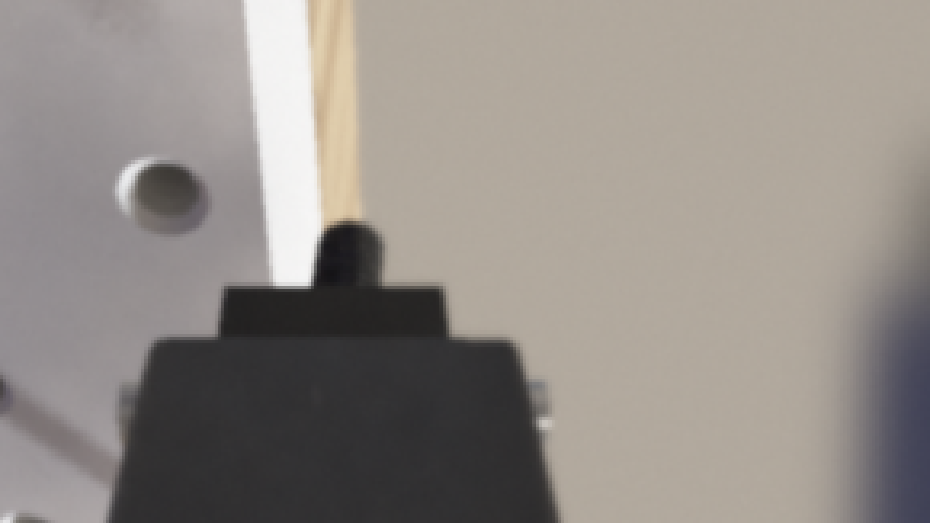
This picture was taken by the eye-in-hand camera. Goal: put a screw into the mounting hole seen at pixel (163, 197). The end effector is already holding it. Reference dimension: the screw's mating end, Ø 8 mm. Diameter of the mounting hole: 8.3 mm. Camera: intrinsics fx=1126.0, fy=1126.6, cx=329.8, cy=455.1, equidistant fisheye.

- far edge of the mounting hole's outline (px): [158, 223]
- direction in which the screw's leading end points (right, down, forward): [0.09, -0.74, 0.67]
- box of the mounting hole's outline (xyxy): [130, 169, 196, 225]
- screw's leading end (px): [350, 245]
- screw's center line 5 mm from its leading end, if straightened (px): [346, 272]
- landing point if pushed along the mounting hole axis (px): [355, 215]
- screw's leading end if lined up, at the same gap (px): [151, 227]
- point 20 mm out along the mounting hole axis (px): [122, 302]

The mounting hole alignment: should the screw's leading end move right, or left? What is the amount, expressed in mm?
23 mm left

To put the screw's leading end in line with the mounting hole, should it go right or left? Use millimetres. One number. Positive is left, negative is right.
23
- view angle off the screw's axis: 37°
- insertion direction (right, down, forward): [0.11, -0.74, 0.67]
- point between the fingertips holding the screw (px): [333, 380]
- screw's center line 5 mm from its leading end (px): [347, 272]
